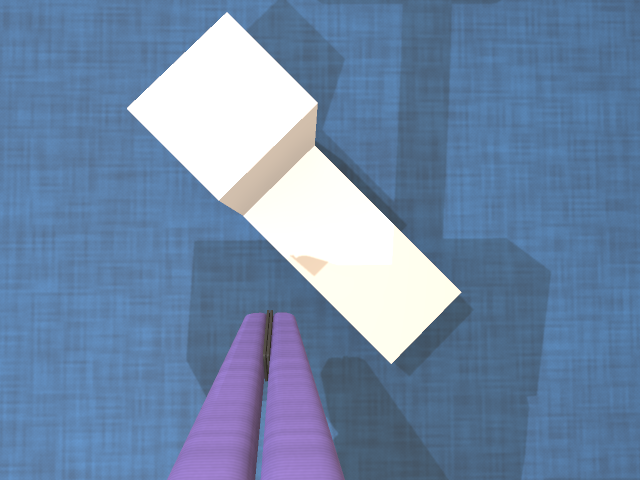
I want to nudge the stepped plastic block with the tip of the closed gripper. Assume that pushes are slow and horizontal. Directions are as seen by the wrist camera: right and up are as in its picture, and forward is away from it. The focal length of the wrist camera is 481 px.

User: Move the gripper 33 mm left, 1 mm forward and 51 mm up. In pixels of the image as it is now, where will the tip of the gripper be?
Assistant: (150, 137)

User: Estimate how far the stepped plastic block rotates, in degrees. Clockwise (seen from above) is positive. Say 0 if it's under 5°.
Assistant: 0

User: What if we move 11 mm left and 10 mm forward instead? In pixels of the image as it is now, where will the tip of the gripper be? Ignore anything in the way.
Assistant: (237, 317)

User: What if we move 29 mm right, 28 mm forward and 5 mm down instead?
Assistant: (366, 324)
